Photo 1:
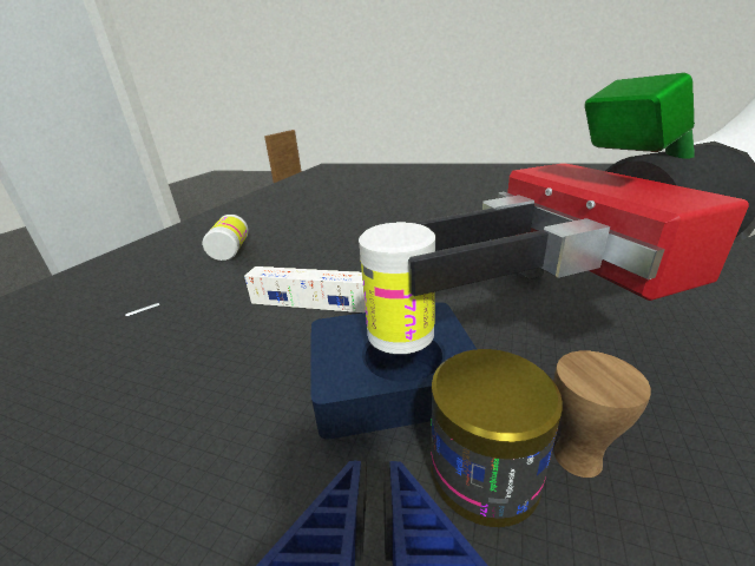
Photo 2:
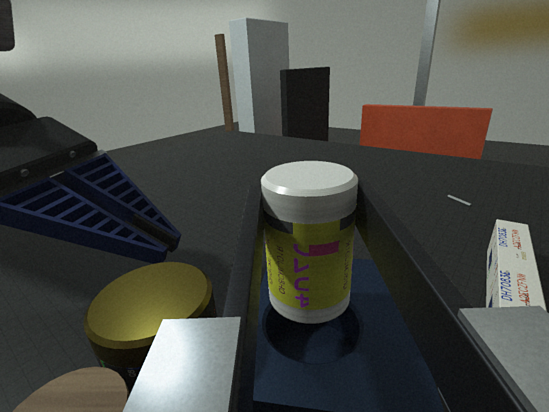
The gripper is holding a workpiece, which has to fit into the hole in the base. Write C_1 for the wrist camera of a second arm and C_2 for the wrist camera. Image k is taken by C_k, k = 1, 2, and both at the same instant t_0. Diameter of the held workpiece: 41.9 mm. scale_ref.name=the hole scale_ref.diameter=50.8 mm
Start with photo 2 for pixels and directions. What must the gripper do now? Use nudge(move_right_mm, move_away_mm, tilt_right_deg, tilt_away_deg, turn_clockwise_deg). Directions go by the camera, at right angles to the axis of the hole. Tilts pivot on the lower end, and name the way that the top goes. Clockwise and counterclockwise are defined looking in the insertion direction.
nudge(1.5, -1.6, 0, 0, 0)
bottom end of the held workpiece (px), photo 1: x=400, y=335
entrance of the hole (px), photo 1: x=403, y=352
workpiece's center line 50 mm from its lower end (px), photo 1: x=397, y=263
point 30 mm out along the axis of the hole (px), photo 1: x=401, y=313
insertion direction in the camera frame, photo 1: [0.06, 0.88, 0.47]
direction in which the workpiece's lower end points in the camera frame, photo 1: [0.06, 0.88, 0.47]
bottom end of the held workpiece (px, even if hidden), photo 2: x=308, y=295
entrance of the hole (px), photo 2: x=311, y=319
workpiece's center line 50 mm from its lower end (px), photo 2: x=308, y=210
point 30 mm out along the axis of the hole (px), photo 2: x=311, y=275
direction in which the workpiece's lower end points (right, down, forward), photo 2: [0.05, 0.91, 0.42]
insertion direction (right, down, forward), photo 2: [0.05, 0.91, 0.42]
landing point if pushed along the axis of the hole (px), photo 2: x=308, y=317
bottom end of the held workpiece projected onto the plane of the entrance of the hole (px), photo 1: x=401, y=353
